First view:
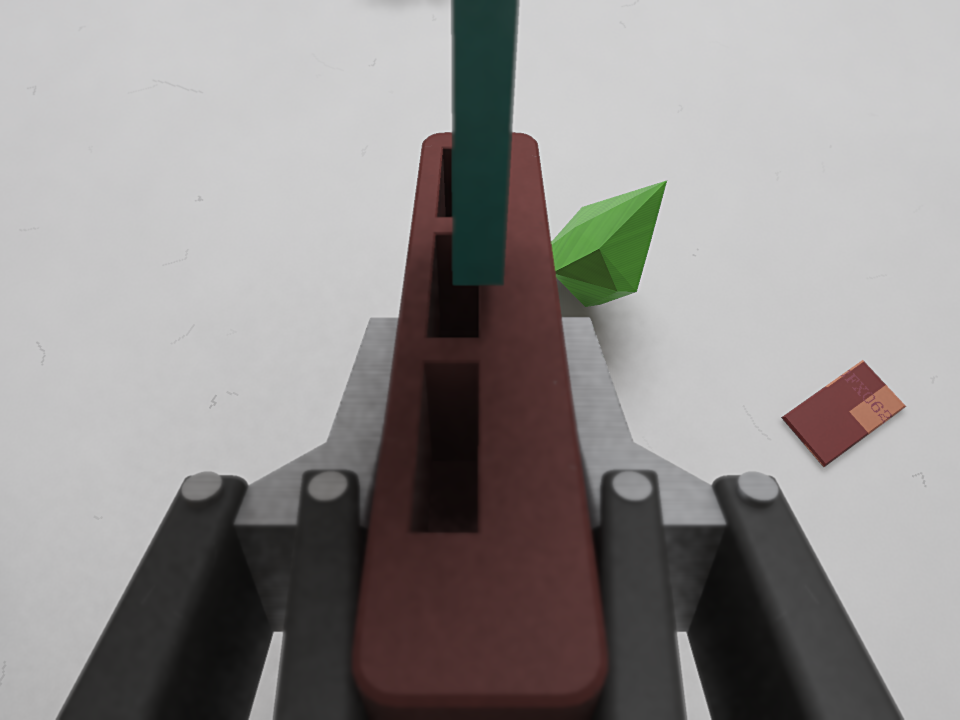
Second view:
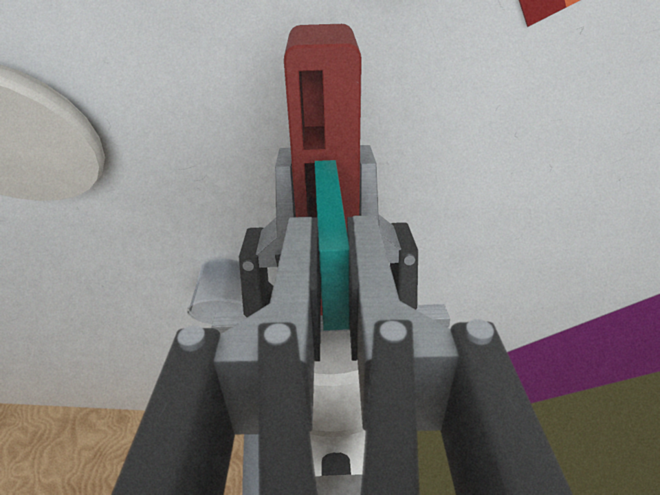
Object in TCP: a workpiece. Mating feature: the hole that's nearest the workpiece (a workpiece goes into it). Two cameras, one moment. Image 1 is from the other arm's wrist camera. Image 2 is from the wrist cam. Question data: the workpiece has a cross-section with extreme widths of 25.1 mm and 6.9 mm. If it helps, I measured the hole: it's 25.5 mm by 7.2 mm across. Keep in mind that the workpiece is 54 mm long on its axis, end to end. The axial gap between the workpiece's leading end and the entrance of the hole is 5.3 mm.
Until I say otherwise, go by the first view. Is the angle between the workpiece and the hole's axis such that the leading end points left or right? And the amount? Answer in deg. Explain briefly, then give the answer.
Leading end at (478, 237)
30 mm back along its center line: (483, 18)
If it were straight, that would be at (477, 21)
The difference has a component of 5.9 px right
At about 8.45 px/mm, that's 5.9 / 8.45 = 0.7 mm
Its back end leans asin(0.7 / 30) = 1° that way, so its leading end points left
Final answer: Left, 1°
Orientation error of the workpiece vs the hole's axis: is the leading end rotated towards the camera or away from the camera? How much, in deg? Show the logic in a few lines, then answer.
If it were straight, the workpiece would be seen about 56° from end-on
It's seen about 59° from end-on
Its back end leans 59 - 56 = 3° away from the camera, so its leading end points towards the camera
Final answer: Towards, 3°
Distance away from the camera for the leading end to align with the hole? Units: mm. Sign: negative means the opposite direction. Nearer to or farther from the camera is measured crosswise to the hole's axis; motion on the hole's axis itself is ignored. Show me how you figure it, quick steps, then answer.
The first view: leading end at (478, 237), hole at (455, 279)
The second view: leading end at (326, 194), hole at (316, 196)
Let g be the gap along the axis, d the offset away from the first view's camera, and s the offset to the right in the first view
s ≈ 3.6 mm
In the first view it looks 6.2 mm out along the axis: 0.8 g + 0.61 d - 0.01 s = 6.2
In the second view it looks -0.5 mm out along the axis: 0.49 g - 0.87 d - 0.05 s = -0.5
Solving: g = 5.3 mm, d = 3.3 mm
Final answer: -3.3
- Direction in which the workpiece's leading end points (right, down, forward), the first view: [-0.02, 0.75, 0.66]
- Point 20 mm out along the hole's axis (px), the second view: (316, 226)
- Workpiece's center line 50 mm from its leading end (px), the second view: (334, 283)
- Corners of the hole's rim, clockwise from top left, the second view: (304, 163), (325, 163), (327, 225), (308, 226)
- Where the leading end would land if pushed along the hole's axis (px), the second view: (326, 187)
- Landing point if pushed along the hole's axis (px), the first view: (478, 266)
